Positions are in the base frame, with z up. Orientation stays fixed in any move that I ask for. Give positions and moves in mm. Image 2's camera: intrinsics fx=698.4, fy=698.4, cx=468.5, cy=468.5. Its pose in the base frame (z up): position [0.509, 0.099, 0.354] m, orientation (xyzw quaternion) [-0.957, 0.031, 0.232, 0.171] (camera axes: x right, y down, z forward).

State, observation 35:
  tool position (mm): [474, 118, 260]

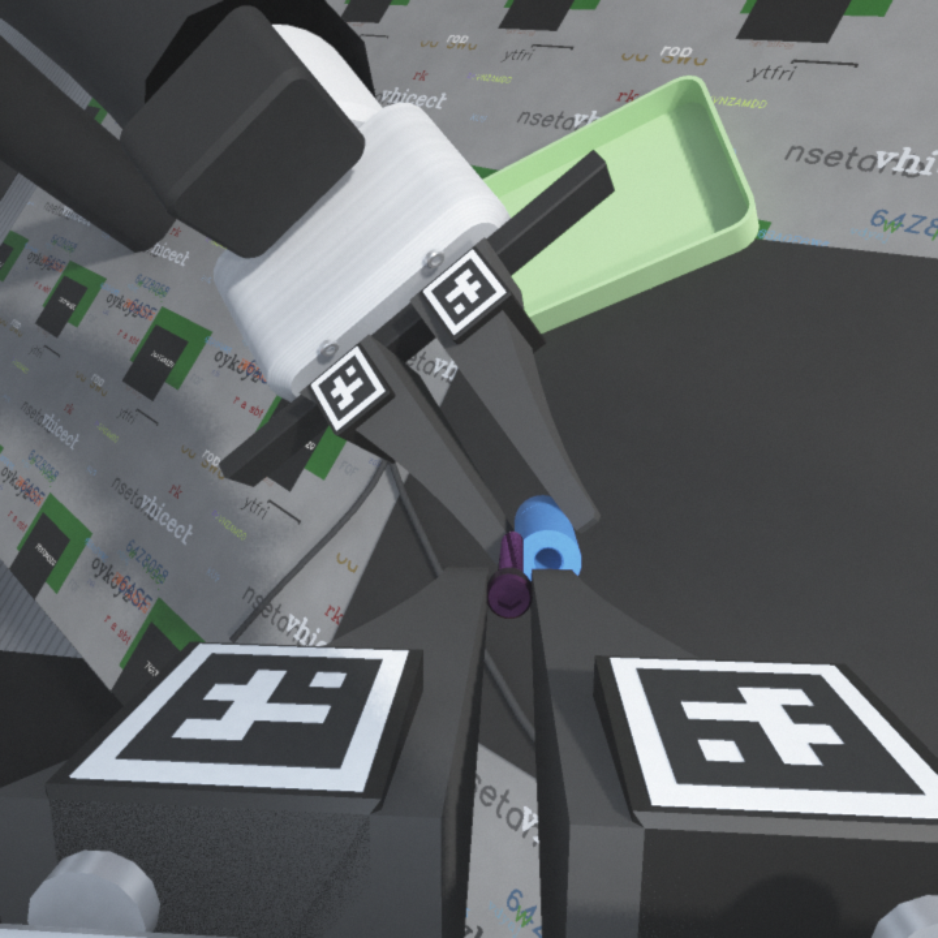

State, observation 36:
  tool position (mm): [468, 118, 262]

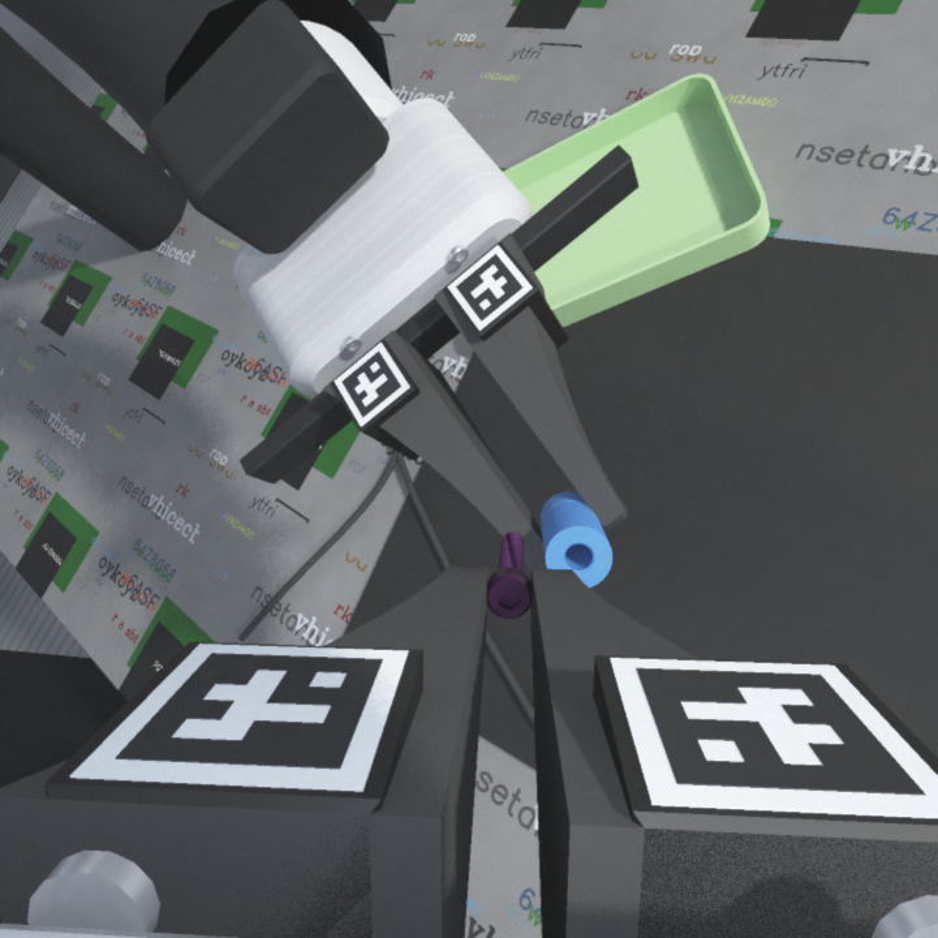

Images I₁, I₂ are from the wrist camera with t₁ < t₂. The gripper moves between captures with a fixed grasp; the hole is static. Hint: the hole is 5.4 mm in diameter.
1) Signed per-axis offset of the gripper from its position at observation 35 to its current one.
[-6, 0, 2]
